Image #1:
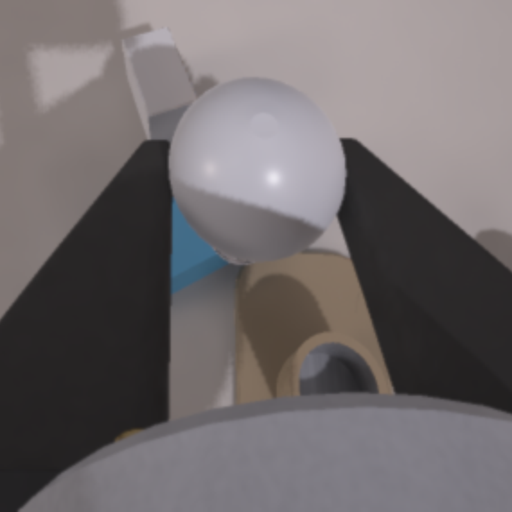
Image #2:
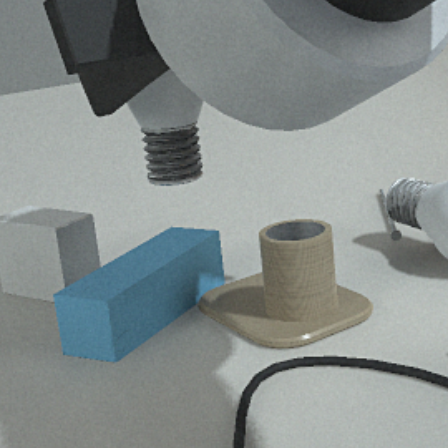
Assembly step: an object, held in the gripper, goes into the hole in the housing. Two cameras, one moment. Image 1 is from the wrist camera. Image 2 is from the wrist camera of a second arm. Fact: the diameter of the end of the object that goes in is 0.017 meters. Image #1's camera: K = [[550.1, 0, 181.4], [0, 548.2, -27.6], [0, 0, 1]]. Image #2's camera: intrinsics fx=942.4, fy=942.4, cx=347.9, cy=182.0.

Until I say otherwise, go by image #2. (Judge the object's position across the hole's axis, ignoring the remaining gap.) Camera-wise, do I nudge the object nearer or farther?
nearer
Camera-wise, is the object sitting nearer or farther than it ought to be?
farther
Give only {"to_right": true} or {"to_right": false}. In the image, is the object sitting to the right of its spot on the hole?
{"to_right": false}
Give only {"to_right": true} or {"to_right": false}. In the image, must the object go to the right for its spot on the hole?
{"to_right": true}
